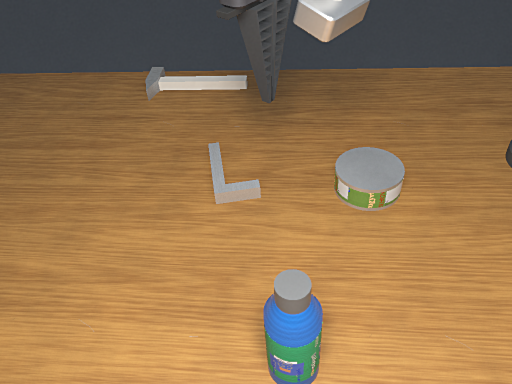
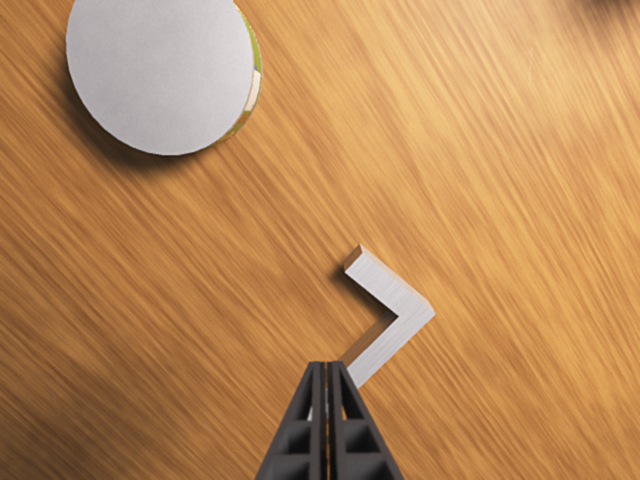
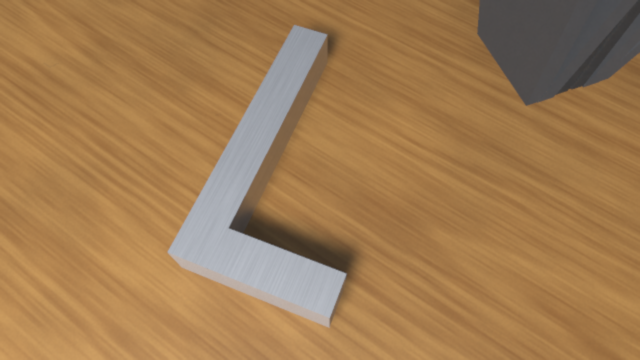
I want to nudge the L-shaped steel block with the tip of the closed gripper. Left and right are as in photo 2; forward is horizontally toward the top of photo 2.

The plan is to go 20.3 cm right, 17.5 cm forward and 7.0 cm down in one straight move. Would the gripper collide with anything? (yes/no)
yes
